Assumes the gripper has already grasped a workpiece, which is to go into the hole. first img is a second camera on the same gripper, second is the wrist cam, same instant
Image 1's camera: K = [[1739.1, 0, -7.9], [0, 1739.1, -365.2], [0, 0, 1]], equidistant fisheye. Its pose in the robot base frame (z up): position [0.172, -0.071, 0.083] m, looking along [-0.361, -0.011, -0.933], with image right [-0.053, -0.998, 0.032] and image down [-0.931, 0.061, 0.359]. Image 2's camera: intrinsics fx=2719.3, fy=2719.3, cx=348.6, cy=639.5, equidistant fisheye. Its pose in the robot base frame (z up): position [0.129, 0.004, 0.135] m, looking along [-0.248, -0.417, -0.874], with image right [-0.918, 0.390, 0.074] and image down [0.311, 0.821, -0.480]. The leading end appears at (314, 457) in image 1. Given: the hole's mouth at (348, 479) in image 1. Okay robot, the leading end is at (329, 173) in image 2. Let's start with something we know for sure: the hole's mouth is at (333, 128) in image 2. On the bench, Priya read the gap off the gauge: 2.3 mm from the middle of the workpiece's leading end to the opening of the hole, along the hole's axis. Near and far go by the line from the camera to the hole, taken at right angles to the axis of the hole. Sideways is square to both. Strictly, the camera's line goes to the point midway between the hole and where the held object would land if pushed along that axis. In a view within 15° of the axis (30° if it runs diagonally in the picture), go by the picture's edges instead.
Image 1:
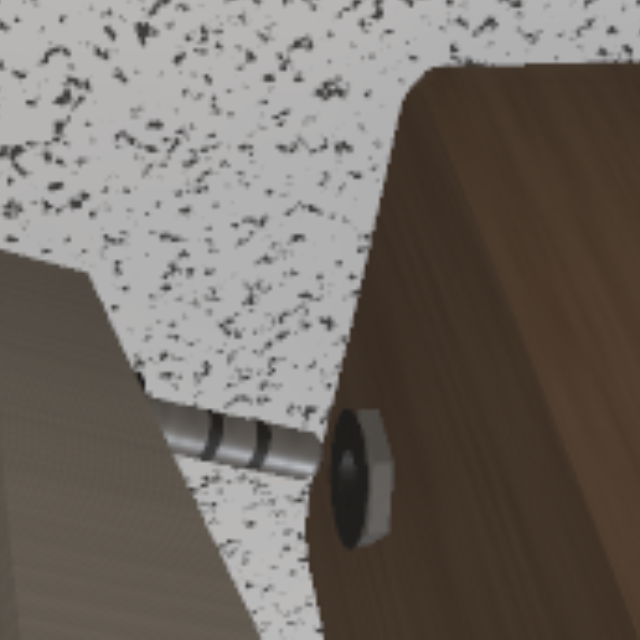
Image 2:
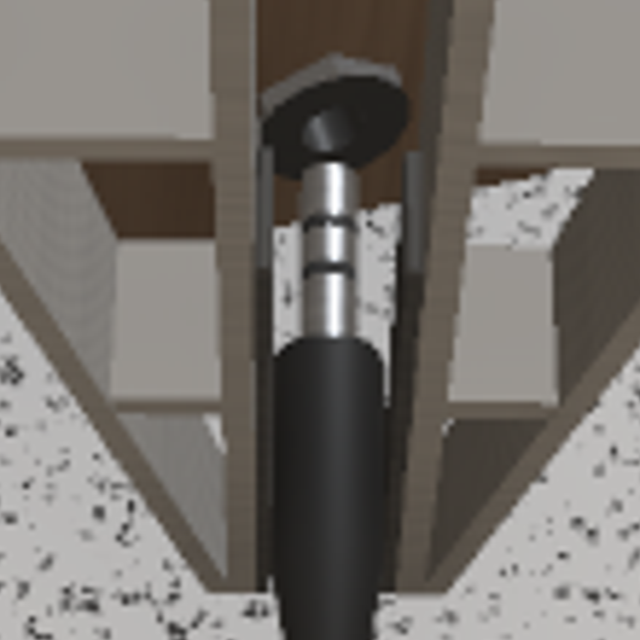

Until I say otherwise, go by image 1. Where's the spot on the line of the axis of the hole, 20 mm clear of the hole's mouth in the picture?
(57, 487)

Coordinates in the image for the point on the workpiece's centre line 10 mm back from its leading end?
(181, 429)

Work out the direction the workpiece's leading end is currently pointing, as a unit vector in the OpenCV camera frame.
[0.94, 0.32, 0.11]

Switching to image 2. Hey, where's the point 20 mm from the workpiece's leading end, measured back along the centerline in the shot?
(327, 449)

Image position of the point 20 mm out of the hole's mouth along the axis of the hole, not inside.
(432, 385)

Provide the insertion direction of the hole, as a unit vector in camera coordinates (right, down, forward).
[-0.29, -0.85, 0.44]

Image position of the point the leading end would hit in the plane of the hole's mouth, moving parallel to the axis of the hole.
(318, 145)

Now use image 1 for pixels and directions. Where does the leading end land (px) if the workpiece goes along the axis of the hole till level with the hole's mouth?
(347, 456)

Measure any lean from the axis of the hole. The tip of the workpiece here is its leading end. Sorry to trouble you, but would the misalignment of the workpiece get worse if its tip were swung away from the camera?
Yes

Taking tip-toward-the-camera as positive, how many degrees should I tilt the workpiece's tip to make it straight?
11 degrees

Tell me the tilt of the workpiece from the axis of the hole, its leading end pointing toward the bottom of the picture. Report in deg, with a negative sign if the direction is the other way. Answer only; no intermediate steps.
13

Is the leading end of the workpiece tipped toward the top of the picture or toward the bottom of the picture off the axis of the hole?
Down

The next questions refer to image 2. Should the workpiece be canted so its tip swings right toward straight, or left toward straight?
Left

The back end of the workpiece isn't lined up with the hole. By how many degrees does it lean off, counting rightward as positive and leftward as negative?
-17°

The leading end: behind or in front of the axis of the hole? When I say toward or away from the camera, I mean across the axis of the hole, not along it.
Behind
